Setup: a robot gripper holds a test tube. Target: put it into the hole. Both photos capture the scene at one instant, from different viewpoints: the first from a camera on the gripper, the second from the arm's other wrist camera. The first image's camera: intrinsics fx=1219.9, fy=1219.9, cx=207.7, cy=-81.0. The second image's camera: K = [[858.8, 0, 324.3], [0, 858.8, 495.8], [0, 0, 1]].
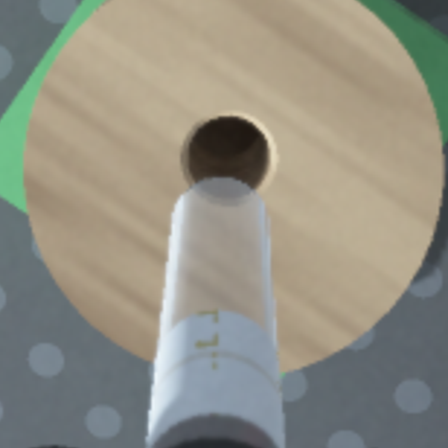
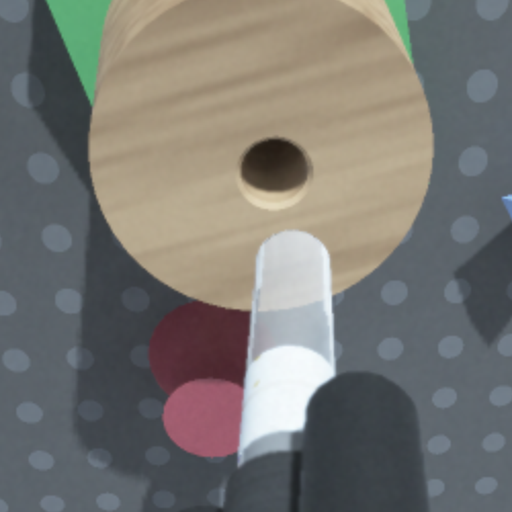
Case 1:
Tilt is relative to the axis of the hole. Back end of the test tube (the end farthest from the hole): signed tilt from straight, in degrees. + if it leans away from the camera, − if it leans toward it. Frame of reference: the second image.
-8°
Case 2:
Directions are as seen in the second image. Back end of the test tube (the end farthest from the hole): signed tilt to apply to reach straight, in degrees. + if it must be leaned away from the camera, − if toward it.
8°
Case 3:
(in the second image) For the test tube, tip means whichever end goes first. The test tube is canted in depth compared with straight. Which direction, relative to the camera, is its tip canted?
Away from the camera
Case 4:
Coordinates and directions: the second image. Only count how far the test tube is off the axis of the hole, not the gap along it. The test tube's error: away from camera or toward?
Toward the camera.
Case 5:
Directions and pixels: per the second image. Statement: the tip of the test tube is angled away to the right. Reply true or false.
true
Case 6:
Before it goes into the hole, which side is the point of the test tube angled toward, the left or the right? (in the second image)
It's angled toward the right.
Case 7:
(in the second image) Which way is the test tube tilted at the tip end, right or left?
Right
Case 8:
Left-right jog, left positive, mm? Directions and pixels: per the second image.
0.7 mm
